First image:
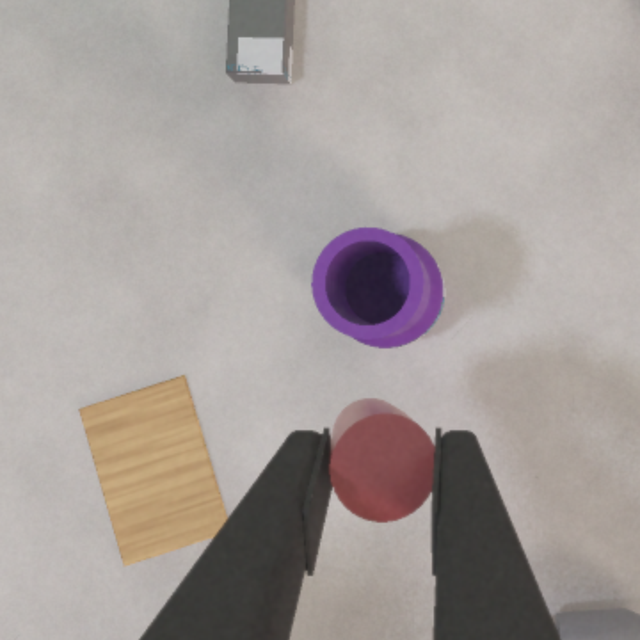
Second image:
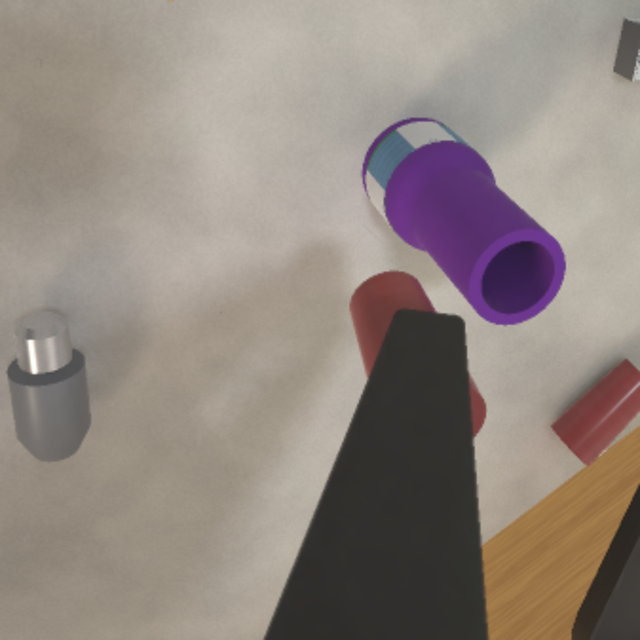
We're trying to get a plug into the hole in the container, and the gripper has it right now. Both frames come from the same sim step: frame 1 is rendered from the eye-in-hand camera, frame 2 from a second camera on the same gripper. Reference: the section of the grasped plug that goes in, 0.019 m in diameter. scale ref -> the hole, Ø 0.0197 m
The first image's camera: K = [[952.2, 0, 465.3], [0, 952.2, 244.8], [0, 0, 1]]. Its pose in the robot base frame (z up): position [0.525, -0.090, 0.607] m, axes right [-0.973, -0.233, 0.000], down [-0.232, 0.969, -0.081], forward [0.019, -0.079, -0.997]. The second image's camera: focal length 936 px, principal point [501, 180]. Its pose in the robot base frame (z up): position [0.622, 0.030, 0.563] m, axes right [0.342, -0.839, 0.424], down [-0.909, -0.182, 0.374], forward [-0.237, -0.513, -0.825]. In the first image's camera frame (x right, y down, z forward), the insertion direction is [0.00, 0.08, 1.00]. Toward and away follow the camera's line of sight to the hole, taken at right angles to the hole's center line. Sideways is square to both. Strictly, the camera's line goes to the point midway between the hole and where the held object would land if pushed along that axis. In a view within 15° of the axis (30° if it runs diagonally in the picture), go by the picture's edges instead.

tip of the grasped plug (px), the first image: [369, 435]
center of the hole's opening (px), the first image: [367, 282]
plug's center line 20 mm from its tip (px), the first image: [376, 451]
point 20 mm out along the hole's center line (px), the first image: [357, 278]
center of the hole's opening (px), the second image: [518, 278]
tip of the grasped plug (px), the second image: [386, 300]
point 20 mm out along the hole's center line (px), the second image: [557, 319]
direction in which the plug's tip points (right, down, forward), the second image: [-0.35, -0.53, 0.77]
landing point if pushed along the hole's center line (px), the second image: [382, 294]
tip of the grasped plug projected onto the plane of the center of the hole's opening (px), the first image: [370, 433]

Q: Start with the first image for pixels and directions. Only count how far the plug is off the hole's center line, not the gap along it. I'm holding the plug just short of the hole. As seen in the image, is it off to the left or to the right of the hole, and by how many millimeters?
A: To the right, 1.0 mm

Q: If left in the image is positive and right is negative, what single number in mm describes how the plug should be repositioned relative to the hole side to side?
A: +1.0 mm

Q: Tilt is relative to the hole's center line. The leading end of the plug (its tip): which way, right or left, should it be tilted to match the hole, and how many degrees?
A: Right, 10.0°

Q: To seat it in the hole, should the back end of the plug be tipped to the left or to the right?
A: left

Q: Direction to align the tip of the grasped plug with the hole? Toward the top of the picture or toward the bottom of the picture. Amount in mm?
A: 34.3 mm up

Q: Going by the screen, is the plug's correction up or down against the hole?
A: The correction is up on the screen.

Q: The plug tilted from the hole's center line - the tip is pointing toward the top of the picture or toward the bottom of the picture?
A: up

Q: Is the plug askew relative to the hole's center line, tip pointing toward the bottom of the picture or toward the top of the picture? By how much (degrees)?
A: 2.6 deg up
